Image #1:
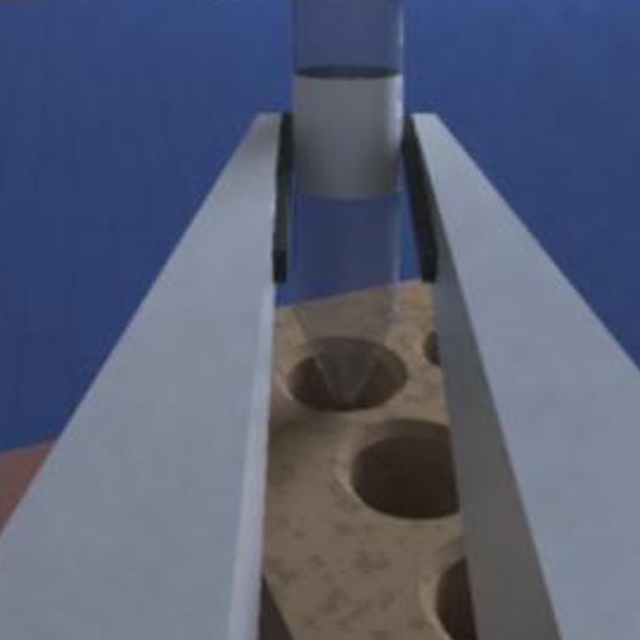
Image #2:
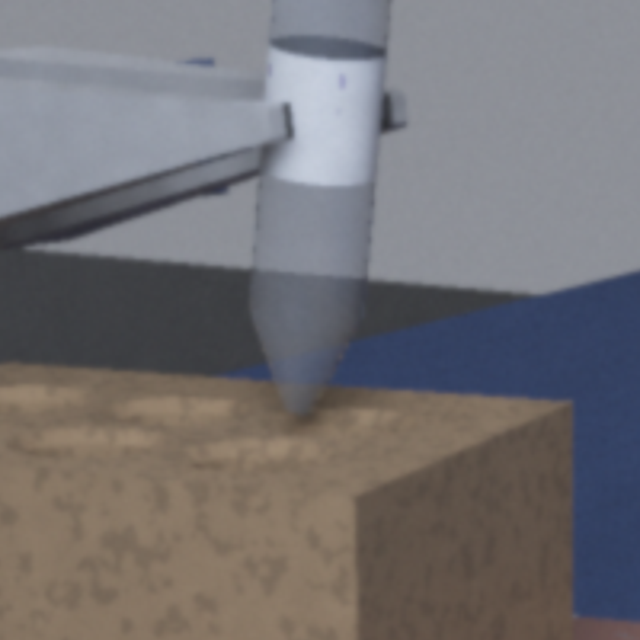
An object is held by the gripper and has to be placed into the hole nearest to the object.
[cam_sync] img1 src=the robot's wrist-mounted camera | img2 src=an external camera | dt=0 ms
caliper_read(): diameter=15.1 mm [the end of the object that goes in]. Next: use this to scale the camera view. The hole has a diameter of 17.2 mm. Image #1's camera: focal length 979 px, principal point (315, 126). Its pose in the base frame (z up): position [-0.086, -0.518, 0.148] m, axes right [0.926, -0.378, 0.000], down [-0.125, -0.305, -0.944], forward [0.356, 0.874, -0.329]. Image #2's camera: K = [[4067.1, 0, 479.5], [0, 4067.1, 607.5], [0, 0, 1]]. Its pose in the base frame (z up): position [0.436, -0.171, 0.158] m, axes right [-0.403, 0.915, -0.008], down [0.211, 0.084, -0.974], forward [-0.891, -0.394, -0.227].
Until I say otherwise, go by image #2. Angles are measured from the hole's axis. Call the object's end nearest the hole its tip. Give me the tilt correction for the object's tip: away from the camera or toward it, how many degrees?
Toward the camera, 6.2°

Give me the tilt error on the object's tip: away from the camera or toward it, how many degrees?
Away from the camera, 6.2°
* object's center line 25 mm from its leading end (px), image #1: (346, 233)
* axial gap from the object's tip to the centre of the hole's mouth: 0.9 mm

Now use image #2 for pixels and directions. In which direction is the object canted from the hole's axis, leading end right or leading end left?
left

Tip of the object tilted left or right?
Left
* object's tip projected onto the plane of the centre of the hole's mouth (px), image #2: (298, 416)
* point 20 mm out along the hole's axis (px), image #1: (342, 255)
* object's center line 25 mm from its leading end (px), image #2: (313, 224)
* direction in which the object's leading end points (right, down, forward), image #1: [0.00, 0.98, 0.19]
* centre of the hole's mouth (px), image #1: (341, 371)
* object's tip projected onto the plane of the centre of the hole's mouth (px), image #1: (345, 401)
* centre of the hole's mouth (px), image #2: (339, 422)

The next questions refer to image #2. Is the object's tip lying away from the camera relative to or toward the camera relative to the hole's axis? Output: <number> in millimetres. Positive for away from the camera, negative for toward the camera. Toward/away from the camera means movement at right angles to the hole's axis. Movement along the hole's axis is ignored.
+5.4
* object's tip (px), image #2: (298, 409)
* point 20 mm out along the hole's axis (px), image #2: (337, 270)
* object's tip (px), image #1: (345, 396)
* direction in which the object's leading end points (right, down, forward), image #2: [-0.09, 0.94, 0.33]
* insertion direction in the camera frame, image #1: [0.00, 0.94, 0.33]
